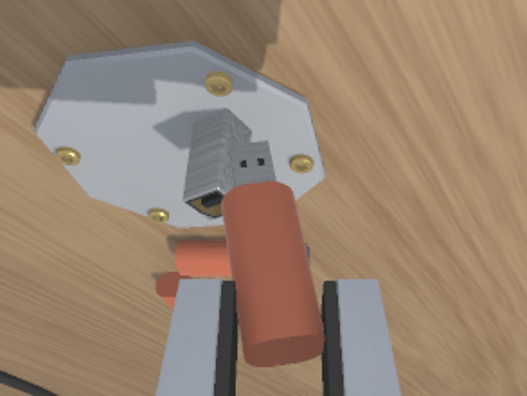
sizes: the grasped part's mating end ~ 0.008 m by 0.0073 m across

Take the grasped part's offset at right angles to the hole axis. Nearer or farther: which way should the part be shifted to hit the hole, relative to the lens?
Farther
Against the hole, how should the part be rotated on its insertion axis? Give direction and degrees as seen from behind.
Anticlockwise 35°
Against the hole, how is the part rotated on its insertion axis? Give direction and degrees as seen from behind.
Clockwise 35°
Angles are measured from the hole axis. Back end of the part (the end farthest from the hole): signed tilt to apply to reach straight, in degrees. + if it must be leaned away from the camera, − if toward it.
8°
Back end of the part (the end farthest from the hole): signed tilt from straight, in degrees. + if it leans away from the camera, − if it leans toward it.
-8°
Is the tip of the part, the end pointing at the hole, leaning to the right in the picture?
No
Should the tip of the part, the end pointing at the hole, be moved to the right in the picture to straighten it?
Yes
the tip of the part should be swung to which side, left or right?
right
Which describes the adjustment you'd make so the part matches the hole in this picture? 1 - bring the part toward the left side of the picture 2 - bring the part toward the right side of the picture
1
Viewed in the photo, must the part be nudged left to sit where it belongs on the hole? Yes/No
Yes
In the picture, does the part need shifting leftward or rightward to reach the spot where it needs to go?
It needs shifting leftward.
